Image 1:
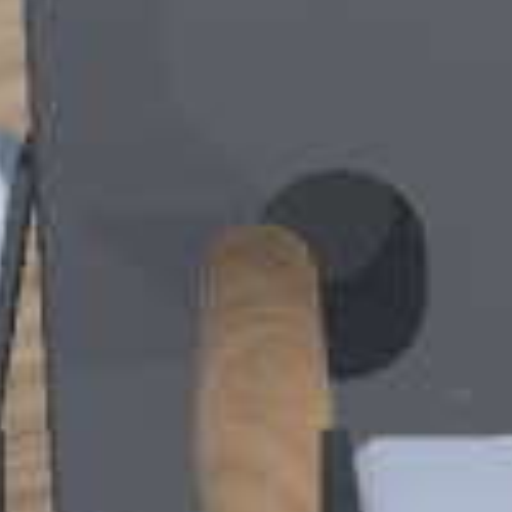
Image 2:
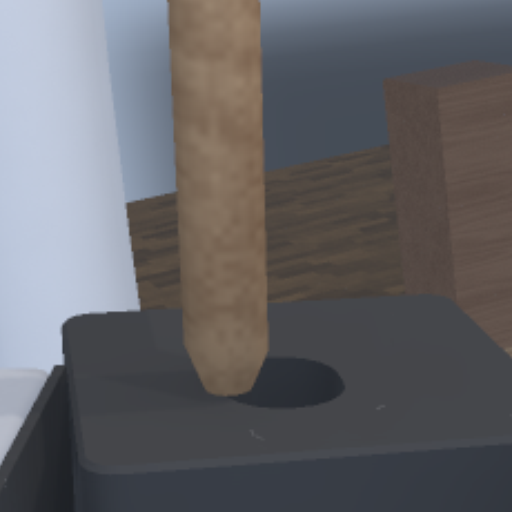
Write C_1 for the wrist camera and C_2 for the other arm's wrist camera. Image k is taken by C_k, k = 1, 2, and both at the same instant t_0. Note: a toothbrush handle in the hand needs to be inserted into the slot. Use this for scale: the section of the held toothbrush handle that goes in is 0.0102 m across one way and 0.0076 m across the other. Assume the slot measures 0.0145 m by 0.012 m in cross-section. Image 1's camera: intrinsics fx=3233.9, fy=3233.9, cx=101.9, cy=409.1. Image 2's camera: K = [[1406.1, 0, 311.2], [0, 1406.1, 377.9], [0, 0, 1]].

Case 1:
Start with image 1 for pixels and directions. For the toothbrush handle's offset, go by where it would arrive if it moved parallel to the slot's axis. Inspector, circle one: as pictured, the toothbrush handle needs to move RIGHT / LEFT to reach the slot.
Right
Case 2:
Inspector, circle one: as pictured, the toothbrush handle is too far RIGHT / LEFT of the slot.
Left
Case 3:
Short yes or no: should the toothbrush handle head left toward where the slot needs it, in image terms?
No
